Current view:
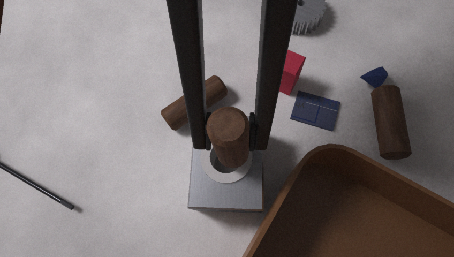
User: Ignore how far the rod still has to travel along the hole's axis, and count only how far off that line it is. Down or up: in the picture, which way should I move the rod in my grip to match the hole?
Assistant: down

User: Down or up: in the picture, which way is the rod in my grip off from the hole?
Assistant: up

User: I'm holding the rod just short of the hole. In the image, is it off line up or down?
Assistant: up

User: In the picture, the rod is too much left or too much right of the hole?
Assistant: Too much right

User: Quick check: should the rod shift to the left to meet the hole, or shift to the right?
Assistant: It should shift to the left.

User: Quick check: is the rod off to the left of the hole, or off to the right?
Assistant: It's off to the right.
